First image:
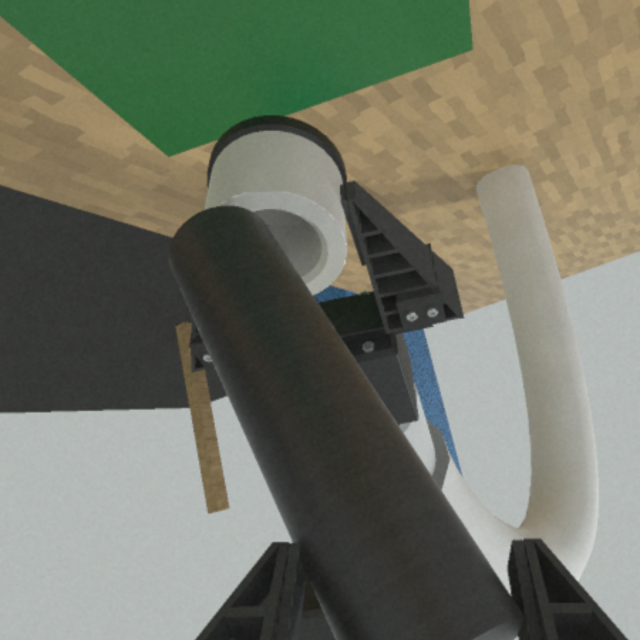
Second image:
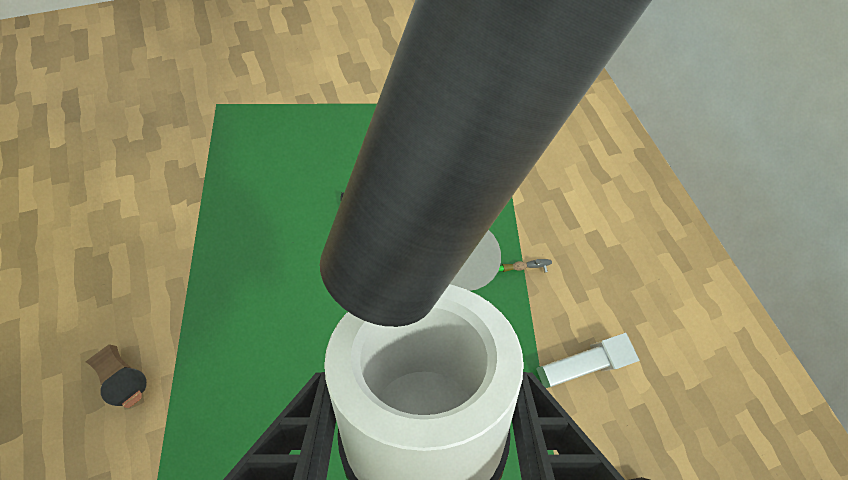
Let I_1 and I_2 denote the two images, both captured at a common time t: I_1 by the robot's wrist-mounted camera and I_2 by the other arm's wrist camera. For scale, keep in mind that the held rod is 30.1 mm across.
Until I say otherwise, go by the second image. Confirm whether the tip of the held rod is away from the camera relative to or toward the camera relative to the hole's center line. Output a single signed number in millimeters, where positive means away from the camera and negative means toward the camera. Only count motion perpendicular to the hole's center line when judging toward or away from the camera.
14.5

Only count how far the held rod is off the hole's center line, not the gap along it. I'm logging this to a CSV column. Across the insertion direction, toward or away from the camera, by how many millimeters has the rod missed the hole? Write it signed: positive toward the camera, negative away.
-14.5

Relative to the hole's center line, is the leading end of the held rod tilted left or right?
left

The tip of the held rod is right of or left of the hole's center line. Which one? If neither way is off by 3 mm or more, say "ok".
left

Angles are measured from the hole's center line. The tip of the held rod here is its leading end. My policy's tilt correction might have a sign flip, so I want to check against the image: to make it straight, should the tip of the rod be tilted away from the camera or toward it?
The tip should be tilted toward the camera.
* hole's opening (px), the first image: [274, 251]
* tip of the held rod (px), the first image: [221, 251]
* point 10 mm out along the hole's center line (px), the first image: [272, 273]
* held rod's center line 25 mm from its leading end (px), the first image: [250, 303]
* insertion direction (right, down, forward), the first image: [-0.09, -0.76, 0.65]
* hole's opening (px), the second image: [424, 349]
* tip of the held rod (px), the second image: [381, 273]
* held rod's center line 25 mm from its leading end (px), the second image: [421, 198]
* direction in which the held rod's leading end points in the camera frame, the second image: [-0.40, 0.68, 0.62]
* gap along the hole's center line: 11.7 mm
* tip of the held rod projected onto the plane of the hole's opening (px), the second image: [384, 306]
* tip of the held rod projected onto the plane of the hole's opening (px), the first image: [225, 226]
